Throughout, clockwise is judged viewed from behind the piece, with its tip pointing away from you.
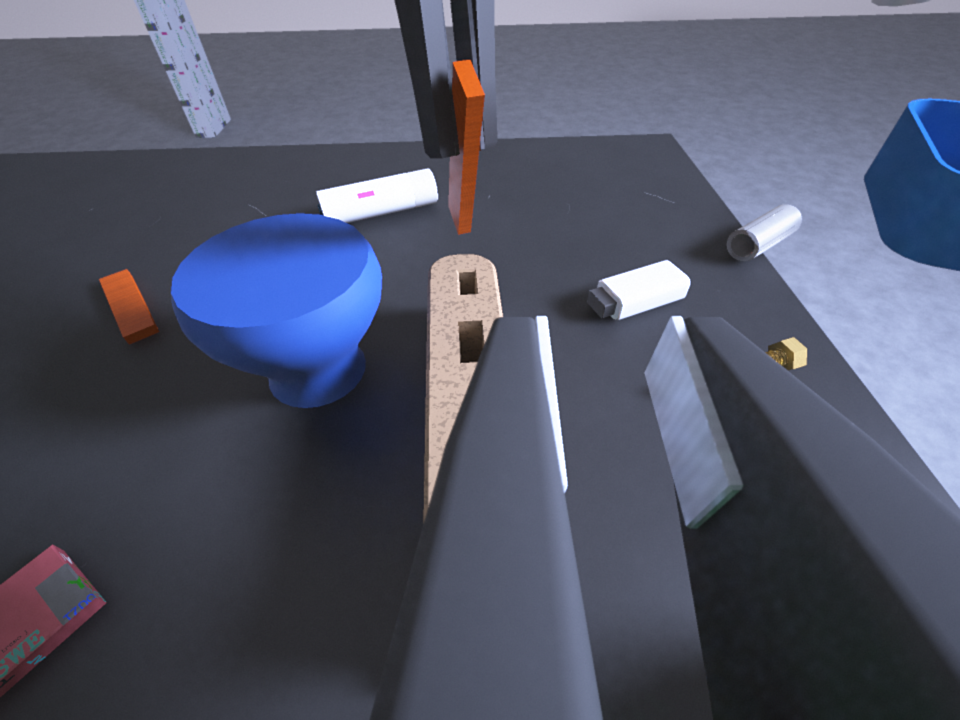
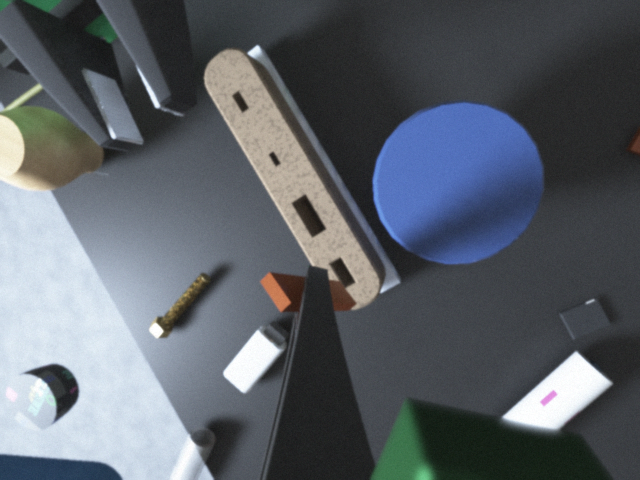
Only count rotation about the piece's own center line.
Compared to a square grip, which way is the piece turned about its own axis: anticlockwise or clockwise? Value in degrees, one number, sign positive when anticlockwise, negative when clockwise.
-21.5

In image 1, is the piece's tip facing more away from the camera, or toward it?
away

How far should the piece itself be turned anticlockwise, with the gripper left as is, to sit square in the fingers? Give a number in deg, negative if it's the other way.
21.5
